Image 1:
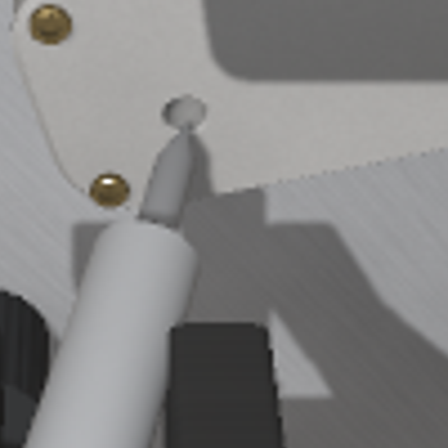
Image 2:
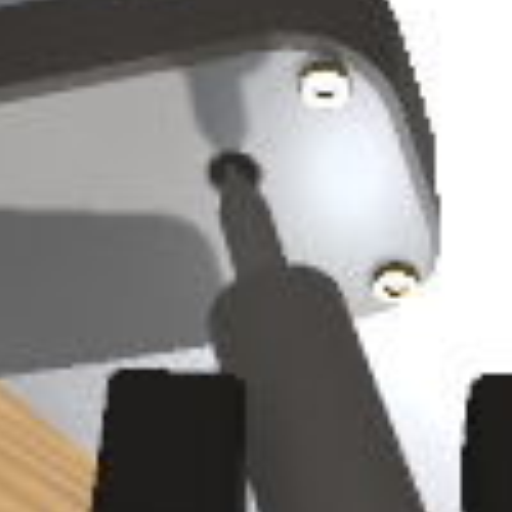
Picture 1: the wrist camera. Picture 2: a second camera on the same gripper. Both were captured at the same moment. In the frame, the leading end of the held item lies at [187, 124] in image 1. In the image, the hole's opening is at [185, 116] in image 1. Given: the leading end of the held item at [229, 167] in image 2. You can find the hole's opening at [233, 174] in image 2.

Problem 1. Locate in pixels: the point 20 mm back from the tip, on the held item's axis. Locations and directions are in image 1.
[148, 253]

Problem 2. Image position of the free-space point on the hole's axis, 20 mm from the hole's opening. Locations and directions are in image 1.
[194, 241]

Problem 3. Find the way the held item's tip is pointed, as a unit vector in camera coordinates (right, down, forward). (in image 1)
[0.25, -0.65, 0.71]

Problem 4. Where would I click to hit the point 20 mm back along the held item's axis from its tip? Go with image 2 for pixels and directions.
[274, 309]

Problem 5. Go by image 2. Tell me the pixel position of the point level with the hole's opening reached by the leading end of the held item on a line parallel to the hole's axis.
[230, 165]

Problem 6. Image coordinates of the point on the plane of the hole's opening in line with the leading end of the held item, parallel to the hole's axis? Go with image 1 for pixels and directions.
[187, 123]

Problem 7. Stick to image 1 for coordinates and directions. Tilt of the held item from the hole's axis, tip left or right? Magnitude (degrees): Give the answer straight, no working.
Right, 14°

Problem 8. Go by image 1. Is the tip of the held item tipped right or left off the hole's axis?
Right

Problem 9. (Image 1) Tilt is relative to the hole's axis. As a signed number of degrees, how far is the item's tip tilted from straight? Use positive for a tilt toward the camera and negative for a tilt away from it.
+2°

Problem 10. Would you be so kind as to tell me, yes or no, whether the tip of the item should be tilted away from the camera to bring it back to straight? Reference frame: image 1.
Yes

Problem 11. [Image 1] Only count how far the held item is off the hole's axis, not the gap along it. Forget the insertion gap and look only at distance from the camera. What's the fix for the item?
Move it toward the camera.

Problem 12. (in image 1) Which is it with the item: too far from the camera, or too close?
Too far from the camera, 1.0 mm.
